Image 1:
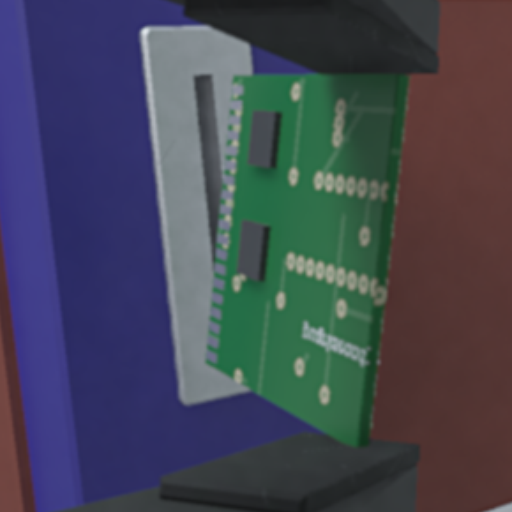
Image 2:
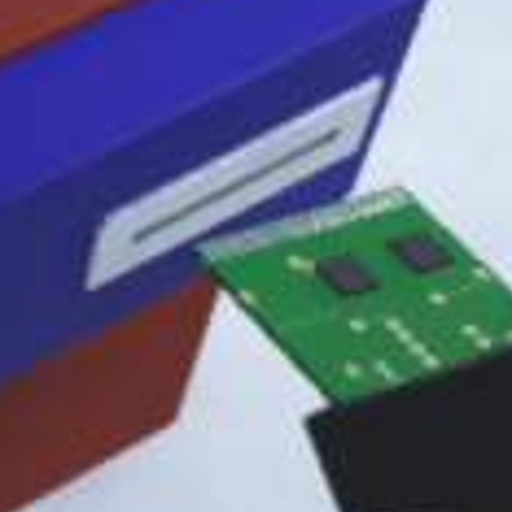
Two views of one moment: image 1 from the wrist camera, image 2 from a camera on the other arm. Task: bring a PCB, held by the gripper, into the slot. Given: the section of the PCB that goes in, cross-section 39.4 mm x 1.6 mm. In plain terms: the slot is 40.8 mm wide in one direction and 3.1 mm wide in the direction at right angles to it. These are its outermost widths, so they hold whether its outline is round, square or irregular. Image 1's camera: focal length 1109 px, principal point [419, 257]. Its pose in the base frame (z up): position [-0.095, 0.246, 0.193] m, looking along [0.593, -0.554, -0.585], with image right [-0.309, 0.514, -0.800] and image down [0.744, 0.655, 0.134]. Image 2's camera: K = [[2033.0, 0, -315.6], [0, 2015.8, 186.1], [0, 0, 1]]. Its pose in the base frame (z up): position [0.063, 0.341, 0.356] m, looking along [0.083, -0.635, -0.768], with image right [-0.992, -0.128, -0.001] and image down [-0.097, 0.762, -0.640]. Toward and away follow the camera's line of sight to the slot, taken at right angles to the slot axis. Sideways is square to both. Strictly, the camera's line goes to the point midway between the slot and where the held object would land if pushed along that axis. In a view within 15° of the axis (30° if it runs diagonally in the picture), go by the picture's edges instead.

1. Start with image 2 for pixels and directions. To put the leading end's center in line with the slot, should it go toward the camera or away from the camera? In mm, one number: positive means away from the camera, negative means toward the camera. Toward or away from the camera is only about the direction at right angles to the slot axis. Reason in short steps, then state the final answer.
Image 2: leading end at [296, 217], slot at [237, 185]
Image 1: leading end at [223, 221], slot at [217, 214]
Let g be the gap along the axis, d the offset away from image 2's camera, and s the offset downward in image 2
s ≈ -2.7 mm
In image 2 it looks 9.2 mm out along the axis: 0.92 g + 0.39 d = 9.2
In image 1 it looks 0.9 mm across the axis (down is positive): -0.7 d + 0.71 s = 0.9
Solving: g = 11.7 mm, d = -4.0 mm
Answer: +4.0
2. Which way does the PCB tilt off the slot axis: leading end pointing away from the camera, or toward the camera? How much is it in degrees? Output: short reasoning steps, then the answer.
If it were straight, the PCB would be seen about 69° from end-on
It's seen about 62° from end-on
Its rear end leans 69 - 62 = 7° toward the camera, so its leading end points away from the camera
Answer: away, 7 degrees
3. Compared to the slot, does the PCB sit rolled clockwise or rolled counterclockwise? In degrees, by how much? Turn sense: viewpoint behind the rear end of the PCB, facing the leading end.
clockwise, 10 degrees
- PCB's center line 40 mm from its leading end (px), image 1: [369, 261]
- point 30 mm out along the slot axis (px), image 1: [324, 218]
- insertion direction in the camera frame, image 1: [-0.59, -0.05, 0.80]
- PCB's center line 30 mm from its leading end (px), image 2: [437, 357]
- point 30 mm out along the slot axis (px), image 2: [378, 322]
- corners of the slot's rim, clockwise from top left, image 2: [132, 234], [340, 126], [336, 139], [129, 247]
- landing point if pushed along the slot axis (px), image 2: [242, 165]
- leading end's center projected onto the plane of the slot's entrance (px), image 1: [187, 219]
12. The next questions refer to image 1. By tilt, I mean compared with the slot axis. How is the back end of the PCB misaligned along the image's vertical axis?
Tilted down
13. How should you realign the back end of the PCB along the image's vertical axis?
Tilt it up
